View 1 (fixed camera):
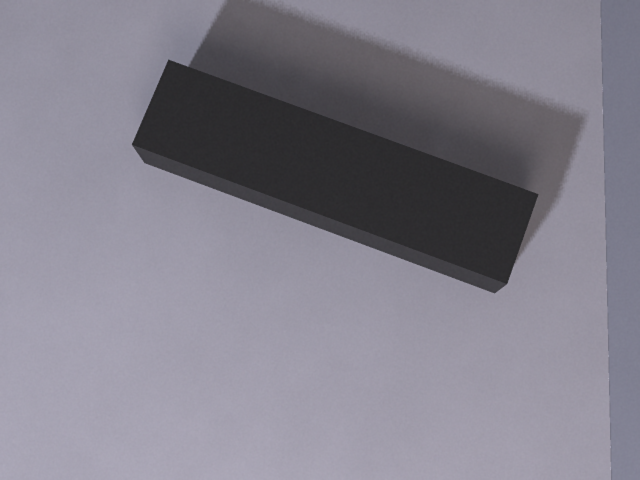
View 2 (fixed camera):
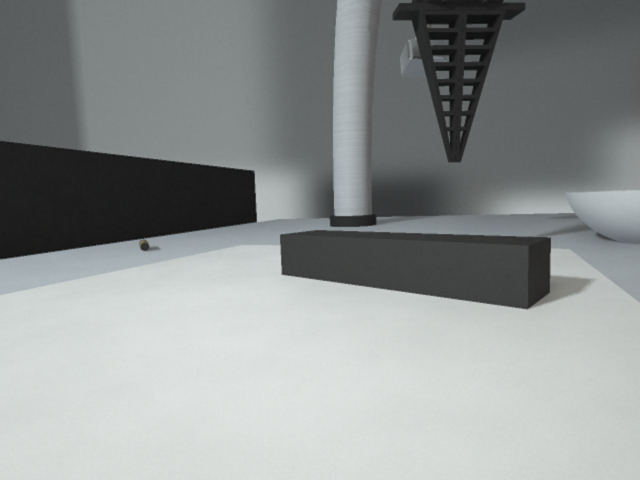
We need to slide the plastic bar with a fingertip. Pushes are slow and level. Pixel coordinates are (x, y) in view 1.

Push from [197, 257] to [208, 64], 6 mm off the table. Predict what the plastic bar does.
It slides, and turns clockwise by about 30° (seen from above).
